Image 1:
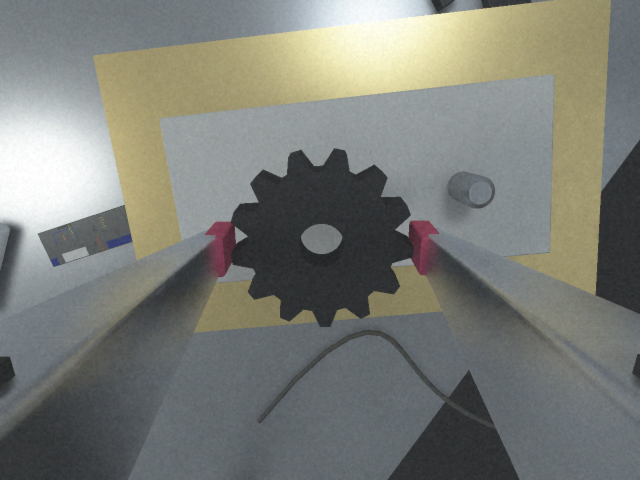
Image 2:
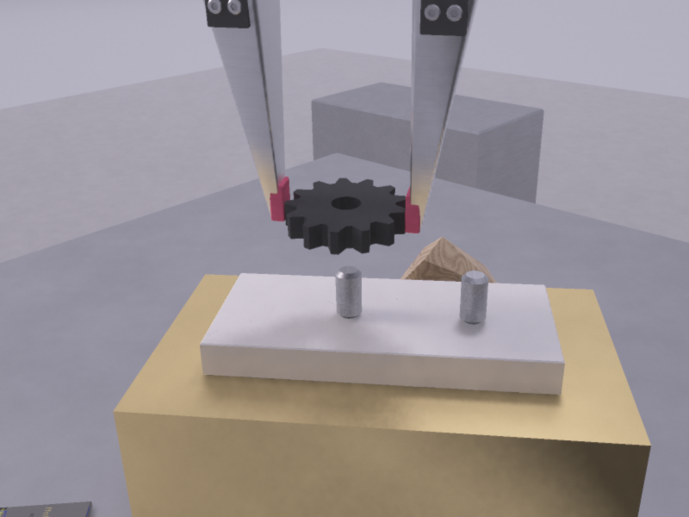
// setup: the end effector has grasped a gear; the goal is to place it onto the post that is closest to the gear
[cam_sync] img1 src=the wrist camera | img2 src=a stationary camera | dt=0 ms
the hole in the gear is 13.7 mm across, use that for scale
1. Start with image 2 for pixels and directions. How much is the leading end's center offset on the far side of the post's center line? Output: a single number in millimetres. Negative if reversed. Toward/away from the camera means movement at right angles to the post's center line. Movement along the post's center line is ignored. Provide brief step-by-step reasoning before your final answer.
Leading end at (346, 224), post at (348, 269)
Gap along the axis ≈ 25.1 mm
Pushed straight on, it lands at (347, 273)
Its miss has a component of 4.0 px toward the camera
Scale that way ≈ 0.91 px/mm
Offset = 4.0 / 0.91 = 4.4 mm
Final answer: -4.4
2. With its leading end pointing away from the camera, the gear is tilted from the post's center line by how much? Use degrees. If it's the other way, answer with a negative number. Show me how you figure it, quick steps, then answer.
Leading end at (346, 224)
10 mm back along its center line: (346, 205)
If it were straight, that would be at (346, 204)
The difference has a component of 0.7 px toward the camera
At about 0.78 px/mm, that's 0.7 / 0.78 = 0.9 mm
Its tail end leans asin(0.9 / 10) = 5° that way, so its leading end points away from the camera
Final answer: +5
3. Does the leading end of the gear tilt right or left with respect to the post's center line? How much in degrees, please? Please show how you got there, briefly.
Leading end at (346, 224)
10 mm back along its center line: (346, 205)
If it were straight, that would be at (346, 204)
The difference has a component of 0.0 px left
At about 2.2 px/mm, that's 0.0 / 2.2 = 0.0 mm
Its tail end leans asin(0.0 / 10) = 0° that way
Final answer: 0°
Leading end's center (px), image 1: (321, 234)
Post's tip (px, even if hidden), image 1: (321, 208)
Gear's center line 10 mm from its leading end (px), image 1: (321, 244)
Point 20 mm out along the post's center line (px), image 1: (320, 218)
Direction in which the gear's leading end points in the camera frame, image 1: [0.00, -0.32, 0.95]
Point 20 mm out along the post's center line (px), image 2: (347, 231)
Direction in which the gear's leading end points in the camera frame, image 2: [0.02, 0.86, 0.50]
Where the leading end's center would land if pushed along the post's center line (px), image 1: (322, 219)
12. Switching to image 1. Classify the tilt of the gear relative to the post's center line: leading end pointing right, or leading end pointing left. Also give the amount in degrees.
1° left
